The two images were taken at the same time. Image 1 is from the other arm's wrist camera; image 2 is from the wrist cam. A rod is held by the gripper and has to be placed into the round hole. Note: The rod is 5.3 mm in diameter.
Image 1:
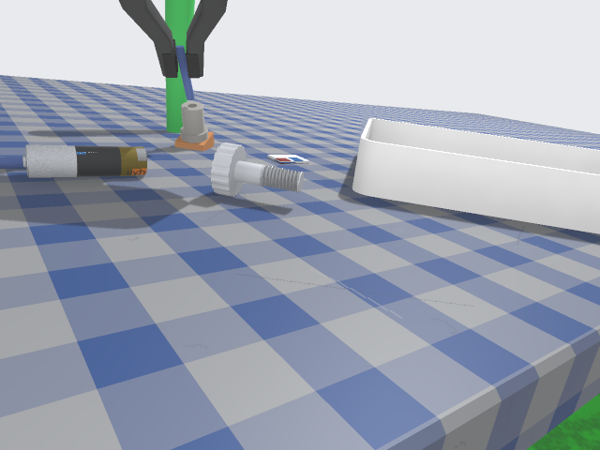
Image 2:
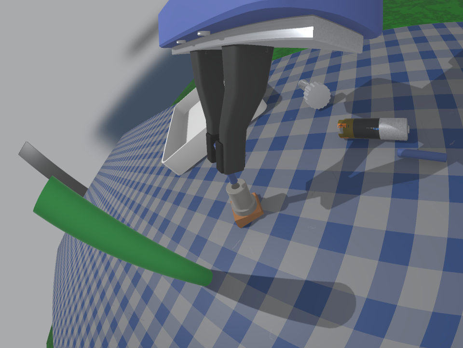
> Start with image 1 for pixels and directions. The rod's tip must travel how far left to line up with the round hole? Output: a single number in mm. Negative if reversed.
-1

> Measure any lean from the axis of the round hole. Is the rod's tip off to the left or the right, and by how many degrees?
The right, 7°

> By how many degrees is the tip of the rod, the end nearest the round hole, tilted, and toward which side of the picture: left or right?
7° to the right

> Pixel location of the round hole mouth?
[192, 105]

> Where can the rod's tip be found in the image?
[190, 99]

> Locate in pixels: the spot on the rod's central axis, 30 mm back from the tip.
[180, 52]

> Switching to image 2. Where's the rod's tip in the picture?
[233, 181]

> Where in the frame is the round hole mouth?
[235, 185]

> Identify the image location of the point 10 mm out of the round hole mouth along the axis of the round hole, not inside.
[230, 175]

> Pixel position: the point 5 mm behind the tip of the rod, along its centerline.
[231, 176]

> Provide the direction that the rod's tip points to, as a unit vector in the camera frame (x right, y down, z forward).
[0.27, 0.64, 0.72]

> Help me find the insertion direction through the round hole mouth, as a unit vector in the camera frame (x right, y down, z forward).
[0.32, 0.71, 0.63]

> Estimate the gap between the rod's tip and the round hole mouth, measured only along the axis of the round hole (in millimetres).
4 mm

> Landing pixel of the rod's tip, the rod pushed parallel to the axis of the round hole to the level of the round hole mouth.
[236, 186]

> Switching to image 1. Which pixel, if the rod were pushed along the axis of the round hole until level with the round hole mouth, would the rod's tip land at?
[191, 105]

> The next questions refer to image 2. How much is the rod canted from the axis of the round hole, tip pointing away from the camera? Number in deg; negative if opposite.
7
